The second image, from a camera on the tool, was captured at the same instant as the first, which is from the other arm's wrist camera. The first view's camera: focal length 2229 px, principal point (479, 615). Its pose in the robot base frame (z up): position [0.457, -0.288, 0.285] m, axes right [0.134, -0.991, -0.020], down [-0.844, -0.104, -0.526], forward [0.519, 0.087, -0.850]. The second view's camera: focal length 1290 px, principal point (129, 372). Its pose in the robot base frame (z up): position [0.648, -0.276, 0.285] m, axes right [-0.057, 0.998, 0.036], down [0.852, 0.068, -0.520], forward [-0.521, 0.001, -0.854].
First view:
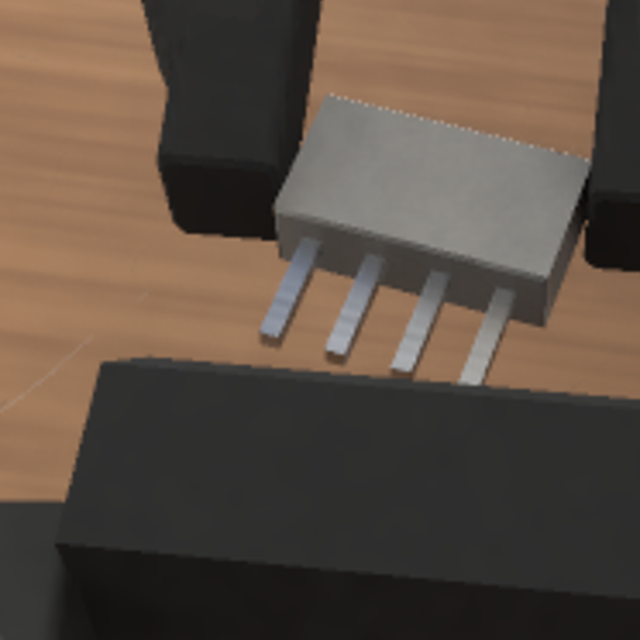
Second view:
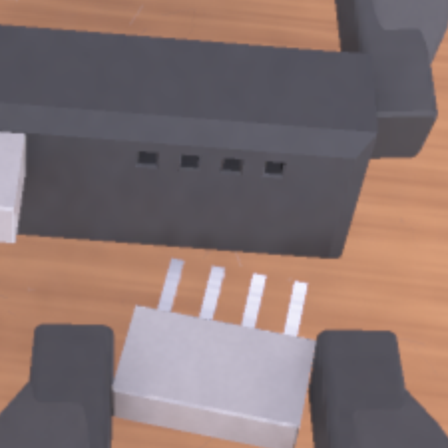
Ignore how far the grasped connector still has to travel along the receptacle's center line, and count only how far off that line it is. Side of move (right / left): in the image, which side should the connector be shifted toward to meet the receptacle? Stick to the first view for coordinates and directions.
Right
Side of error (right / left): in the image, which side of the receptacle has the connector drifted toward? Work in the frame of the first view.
Left
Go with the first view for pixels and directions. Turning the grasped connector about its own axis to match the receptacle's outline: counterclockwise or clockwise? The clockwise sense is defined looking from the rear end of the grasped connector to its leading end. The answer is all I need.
Clockwise
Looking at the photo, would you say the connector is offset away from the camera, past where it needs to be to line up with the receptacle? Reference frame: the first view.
Yes
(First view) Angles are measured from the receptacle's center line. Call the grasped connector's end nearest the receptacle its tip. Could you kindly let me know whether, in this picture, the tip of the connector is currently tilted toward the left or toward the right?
The tip is tilted toward the left.
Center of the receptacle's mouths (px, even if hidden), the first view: (402, 402)
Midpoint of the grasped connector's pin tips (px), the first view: (367, 367)
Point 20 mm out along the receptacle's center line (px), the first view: (443, 168)
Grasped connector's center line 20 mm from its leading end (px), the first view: (453, 166)
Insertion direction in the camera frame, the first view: [-0.13, 0.88, -0.46]
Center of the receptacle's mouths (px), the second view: (210, 164)
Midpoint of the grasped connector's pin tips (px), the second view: (238, 274)
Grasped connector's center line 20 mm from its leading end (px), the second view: (206, 410)
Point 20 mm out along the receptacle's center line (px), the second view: (207, 295)
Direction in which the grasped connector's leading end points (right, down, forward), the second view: [0.23, -0.81, 0.53]
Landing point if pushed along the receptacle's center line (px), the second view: (239, 220)
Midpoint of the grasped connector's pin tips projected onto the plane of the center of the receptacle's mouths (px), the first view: (348, 470)
